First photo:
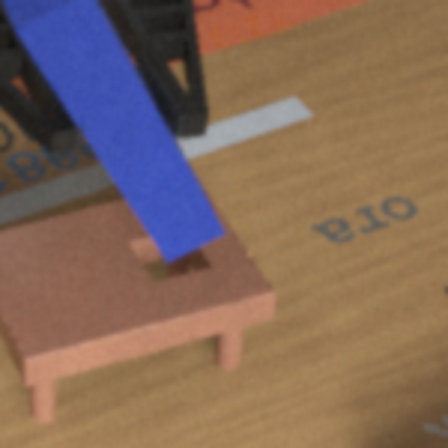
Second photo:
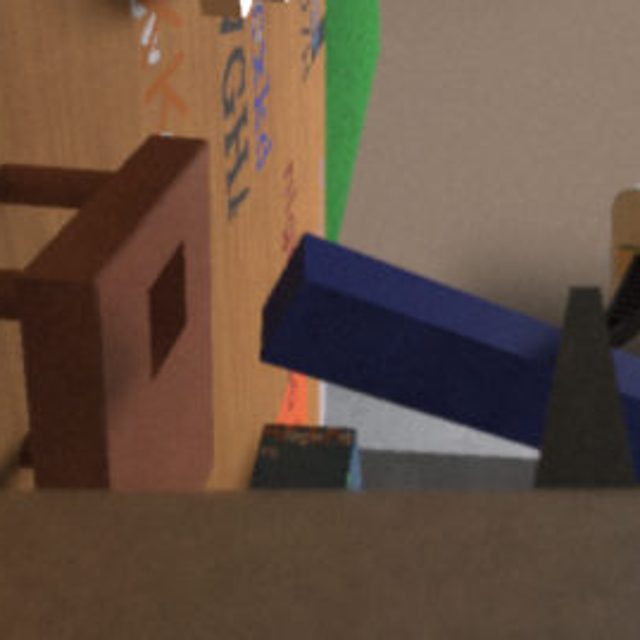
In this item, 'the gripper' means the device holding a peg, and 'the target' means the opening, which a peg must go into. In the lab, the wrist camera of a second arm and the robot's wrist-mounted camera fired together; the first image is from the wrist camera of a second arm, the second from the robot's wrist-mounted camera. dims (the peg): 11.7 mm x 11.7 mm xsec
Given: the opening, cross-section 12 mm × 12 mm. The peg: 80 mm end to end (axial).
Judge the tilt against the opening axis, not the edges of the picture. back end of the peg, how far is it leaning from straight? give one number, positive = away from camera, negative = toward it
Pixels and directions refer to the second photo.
+24°
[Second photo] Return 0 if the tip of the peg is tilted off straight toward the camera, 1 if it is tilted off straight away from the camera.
0
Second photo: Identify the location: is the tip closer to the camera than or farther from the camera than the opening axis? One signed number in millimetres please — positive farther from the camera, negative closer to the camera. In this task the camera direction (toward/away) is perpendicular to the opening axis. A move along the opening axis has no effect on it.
+3.5
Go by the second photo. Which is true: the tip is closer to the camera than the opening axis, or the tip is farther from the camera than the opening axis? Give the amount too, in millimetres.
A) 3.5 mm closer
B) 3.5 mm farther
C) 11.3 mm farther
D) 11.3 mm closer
B
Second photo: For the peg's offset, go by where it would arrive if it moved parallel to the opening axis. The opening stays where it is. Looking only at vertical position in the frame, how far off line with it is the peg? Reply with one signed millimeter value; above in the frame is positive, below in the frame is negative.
+2.5 mm
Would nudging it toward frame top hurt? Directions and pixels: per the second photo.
Yes
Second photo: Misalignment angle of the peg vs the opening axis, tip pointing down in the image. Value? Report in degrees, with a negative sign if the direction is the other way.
-15
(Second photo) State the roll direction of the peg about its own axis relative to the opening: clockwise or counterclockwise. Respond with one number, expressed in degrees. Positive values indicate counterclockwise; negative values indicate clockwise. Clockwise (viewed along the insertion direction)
-4
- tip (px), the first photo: (184, 223)
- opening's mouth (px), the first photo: (170, 254)
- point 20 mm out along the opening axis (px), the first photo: (176, 175)
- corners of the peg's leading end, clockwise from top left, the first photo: (144, 213), (201, 184), (225, 233), (167, 262)
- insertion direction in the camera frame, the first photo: [0.08, 0.69, 0.72]
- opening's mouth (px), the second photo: (168, 308)
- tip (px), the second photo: (282, 293)
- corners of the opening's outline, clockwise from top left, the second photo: (184, 237), (186, 324), (151, 384), (148, 290)
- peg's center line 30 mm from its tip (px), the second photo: (497, 369)
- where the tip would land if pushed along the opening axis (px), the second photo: (181, 287)
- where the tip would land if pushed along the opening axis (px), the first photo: (180, 268)
